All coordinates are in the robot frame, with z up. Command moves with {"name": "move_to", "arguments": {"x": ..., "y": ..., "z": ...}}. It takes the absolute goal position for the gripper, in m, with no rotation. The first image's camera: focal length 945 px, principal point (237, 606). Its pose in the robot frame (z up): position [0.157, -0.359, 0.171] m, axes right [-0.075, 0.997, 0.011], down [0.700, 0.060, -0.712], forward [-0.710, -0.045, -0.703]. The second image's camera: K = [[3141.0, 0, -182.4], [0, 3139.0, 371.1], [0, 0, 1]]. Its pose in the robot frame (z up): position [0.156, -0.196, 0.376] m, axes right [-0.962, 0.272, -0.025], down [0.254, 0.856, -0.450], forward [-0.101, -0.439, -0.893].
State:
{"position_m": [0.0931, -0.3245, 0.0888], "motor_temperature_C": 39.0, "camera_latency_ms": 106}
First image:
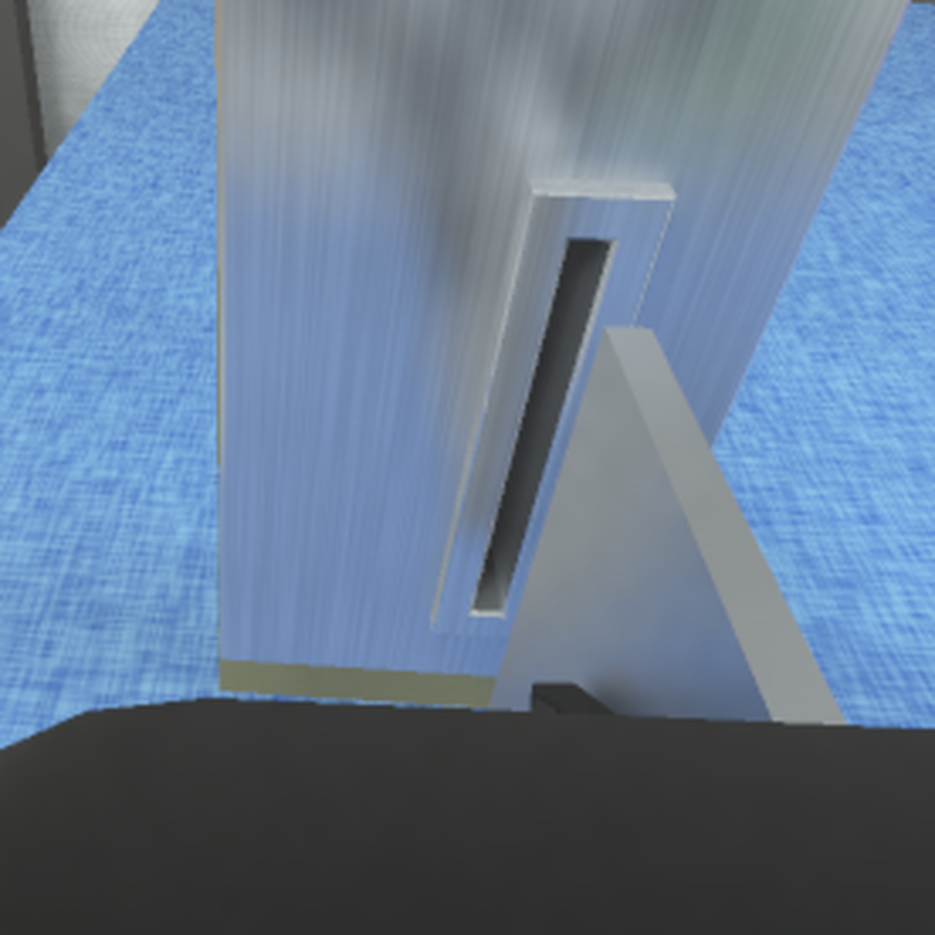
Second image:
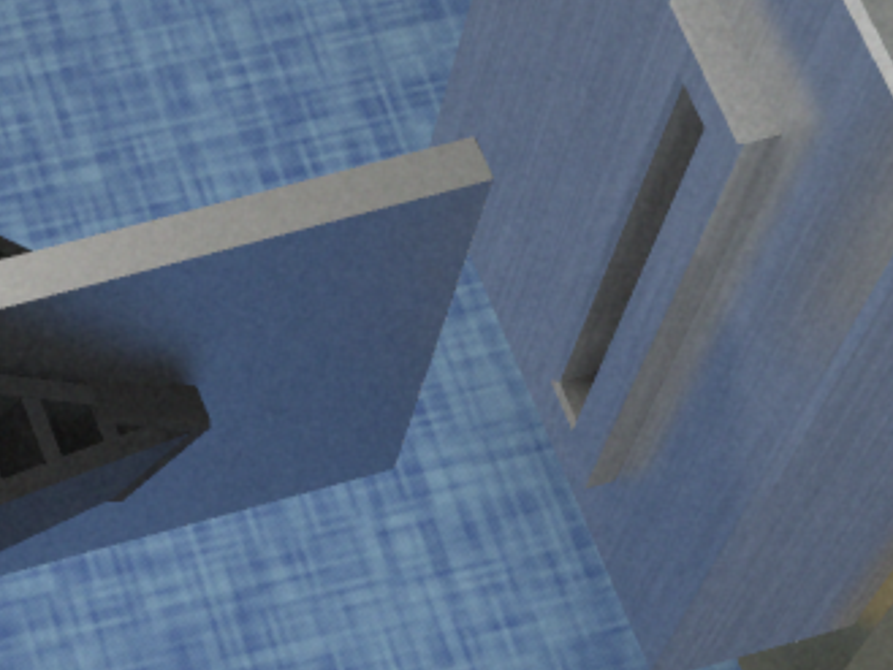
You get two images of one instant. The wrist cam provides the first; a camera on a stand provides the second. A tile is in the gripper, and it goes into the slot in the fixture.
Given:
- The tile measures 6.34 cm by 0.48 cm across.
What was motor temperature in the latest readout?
39.0 C
